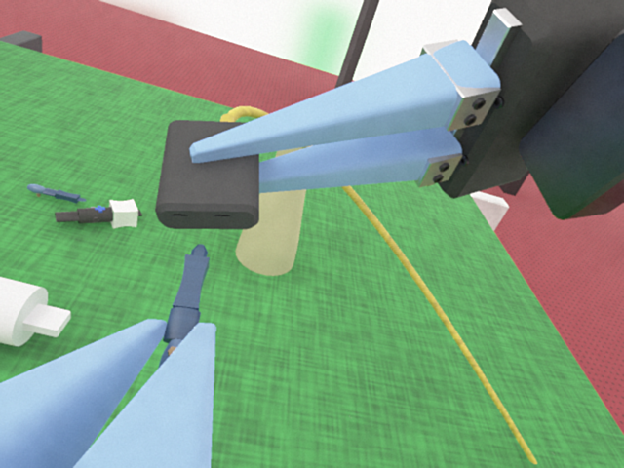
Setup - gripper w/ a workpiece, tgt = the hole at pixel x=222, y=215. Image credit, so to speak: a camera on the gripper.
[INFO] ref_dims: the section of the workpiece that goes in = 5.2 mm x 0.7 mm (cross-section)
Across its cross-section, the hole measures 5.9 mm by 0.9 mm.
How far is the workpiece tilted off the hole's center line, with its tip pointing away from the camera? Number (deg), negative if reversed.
6
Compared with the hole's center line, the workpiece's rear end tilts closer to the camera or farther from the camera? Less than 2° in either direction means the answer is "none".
Closer
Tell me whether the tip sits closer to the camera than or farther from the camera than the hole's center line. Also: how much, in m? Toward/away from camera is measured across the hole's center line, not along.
0.0058 m farther
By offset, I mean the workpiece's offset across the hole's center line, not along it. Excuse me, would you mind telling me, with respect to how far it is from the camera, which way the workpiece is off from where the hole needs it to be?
Too far from the camera
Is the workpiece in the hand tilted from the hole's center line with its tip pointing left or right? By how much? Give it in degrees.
6° right
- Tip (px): (201, 244)
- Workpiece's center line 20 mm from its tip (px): (189, 296)
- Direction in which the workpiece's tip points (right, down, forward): [0.02, -0.78, 0.63]
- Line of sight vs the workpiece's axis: 54°
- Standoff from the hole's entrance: 0.0083 m
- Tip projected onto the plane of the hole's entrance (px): (202, 223)
